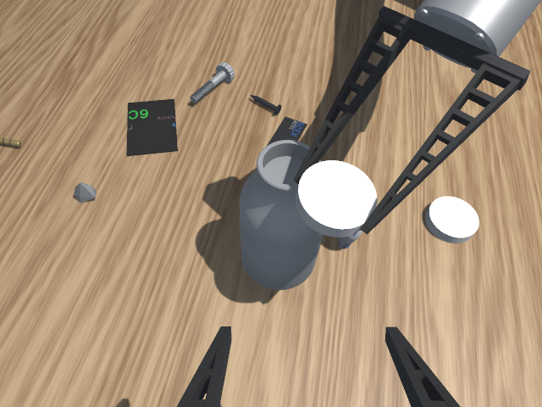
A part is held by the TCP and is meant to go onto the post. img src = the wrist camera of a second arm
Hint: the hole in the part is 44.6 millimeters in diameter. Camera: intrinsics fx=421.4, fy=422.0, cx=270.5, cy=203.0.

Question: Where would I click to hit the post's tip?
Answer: (289, 163)
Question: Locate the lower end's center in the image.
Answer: (333, 202)
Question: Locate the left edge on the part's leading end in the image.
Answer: (295, 193)
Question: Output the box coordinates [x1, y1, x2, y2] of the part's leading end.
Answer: [295, 170, 371, 237]
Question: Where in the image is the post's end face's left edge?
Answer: (258, 157)
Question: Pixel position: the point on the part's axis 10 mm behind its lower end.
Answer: (337, 194)
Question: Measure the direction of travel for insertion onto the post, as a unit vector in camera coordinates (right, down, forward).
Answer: [-0.04, 0.56, 0.83]
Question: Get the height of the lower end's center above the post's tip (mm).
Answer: 2.5 mm
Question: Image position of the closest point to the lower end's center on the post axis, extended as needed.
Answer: (289, 160)
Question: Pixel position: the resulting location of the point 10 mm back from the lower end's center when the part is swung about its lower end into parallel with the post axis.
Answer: (336, 193)
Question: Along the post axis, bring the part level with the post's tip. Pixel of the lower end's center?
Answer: (332, 204)
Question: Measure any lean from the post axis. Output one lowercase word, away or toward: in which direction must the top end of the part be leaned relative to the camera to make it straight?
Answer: away
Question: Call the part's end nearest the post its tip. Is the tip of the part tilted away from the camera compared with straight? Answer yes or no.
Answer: yes
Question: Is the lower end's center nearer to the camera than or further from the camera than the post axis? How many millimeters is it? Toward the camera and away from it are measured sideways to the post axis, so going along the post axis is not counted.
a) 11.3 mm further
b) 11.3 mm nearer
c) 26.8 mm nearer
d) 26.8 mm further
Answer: c
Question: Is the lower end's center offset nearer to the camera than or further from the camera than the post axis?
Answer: Nearer
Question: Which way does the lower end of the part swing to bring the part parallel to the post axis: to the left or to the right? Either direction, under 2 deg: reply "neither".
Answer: Right
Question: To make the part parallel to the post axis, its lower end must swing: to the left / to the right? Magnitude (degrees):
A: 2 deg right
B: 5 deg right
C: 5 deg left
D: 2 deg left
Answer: B
